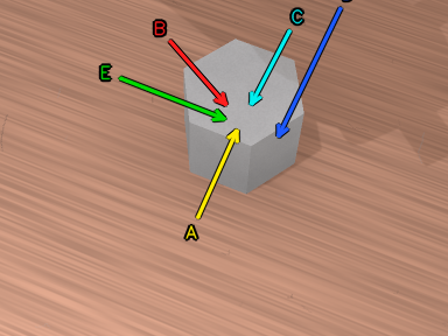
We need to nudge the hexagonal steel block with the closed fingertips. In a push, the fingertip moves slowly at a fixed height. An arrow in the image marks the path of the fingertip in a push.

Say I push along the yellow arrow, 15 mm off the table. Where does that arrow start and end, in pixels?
From [198, 217] to [236, 130]

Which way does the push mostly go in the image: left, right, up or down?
up

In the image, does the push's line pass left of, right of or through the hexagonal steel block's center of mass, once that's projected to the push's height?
Through it

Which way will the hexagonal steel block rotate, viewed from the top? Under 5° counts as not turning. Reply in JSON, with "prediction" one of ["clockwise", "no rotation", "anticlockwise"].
{"prediction": "no rotation"}
